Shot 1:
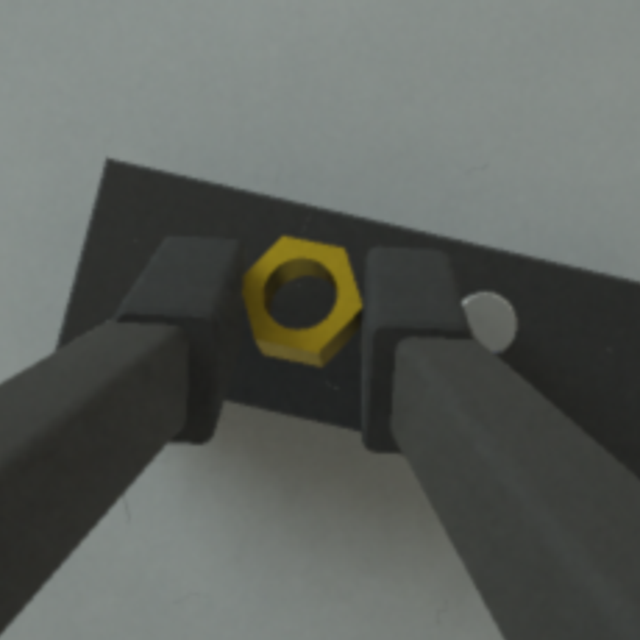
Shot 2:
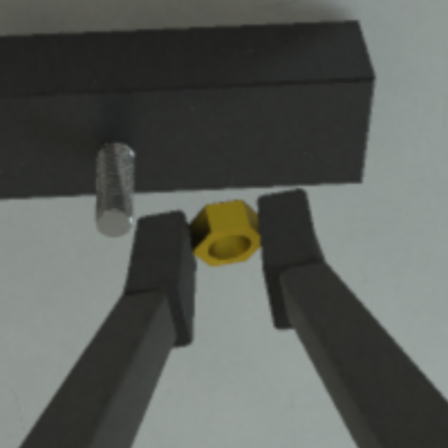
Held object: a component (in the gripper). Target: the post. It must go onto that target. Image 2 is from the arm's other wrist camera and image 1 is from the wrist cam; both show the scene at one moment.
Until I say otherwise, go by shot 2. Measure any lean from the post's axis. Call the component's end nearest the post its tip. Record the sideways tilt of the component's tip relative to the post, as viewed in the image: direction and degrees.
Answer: Left, 8°
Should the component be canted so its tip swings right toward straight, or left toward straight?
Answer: Right
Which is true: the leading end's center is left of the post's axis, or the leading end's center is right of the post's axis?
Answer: Right
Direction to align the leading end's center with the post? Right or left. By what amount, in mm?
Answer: Left, 21.9 mm
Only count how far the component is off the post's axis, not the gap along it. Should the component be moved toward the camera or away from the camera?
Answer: away from the camera
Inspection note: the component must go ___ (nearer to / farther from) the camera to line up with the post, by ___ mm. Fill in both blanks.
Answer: Farther from, 3.9 mm
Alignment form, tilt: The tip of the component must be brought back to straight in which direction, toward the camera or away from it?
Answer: The tip must be brought back 13° away from the camera.
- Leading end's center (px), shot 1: (306, 310)
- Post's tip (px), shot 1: (485, 323)
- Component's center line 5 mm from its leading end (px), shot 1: (302, 298)
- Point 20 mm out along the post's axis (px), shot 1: (508, 318)
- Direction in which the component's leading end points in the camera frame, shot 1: [0.05, 0.37, 0.93]
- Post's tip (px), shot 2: (114, 224)
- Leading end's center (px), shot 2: (222, 219)
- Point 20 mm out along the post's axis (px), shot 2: (112, 297)
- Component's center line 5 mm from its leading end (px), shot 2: (227, 239)
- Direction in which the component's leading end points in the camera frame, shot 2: [-0.19, -0.82, 0.54]
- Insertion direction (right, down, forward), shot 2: [-0.05, -0.69, 0.72]
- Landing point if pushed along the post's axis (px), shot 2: (221, 207)
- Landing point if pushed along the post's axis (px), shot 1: (307, 311)
